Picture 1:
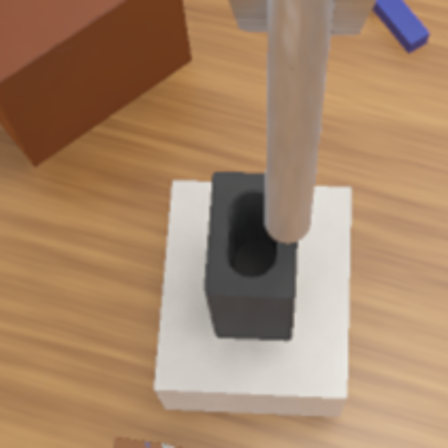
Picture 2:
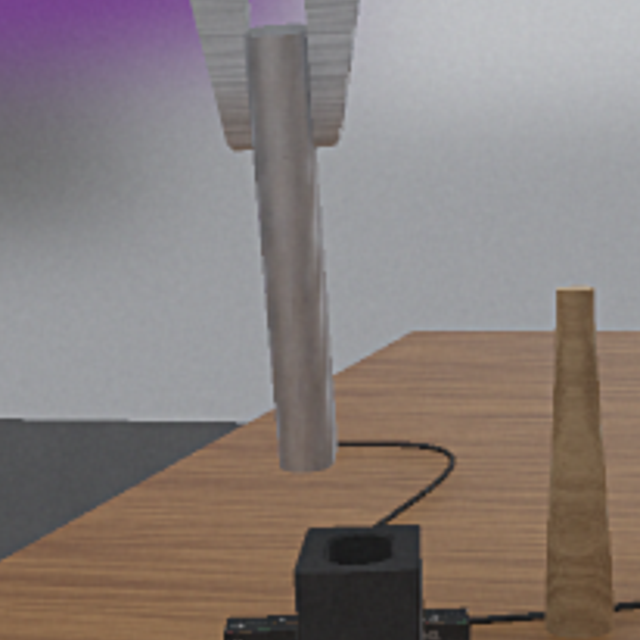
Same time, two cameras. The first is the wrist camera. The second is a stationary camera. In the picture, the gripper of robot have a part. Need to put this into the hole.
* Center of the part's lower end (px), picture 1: (289, 202)
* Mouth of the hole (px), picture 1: (253, 232)
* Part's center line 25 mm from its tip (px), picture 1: (292, 141)
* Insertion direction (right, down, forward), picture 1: [0.00, 0.29, 0.96]
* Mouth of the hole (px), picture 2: (359, 547)
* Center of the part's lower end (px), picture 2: (309, 454)
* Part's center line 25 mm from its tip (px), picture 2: (299, 335)
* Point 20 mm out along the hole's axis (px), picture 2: (354, 453)
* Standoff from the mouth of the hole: 20.0 mm
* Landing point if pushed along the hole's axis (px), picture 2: (314, 548)
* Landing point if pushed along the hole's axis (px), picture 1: (288, 235)
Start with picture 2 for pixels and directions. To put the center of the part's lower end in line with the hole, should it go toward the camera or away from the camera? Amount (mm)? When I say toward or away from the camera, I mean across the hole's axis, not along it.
1.0 mm toward
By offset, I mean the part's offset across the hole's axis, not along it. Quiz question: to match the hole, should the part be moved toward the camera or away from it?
Toward it
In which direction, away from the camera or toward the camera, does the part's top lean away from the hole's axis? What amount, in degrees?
7° toward
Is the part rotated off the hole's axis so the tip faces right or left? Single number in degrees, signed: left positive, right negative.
-1
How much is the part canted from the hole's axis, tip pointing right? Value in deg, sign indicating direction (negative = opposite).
1
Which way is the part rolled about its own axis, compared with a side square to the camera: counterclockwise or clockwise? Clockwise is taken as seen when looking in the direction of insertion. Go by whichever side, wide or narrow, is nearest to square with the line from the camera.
Clockwise
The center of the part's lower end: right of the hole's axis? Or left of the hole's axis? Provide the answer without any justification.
Left
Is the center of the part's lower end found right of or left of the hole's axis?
Left
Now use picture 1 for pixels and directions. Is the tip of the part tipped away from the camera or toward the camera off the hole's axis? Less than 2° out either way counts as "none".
Toward
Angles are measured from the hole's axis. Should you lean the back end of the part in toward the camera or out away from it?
toward
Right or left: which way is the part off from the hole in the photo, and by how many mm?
Right, 9.5 mm
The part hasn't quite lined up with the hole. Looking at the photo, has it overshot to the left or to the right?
It has overshot to the right.
